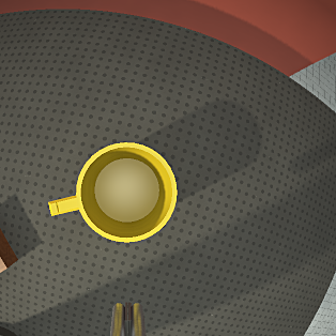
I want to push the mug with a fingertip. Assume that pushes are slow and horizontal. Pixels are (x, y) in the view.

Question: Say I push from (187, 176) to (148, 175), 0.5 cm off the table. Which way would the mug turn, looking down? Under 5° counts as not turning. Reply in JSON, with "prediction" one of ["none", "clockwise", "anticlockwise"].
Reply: {"prediction": "anticlockwise"}
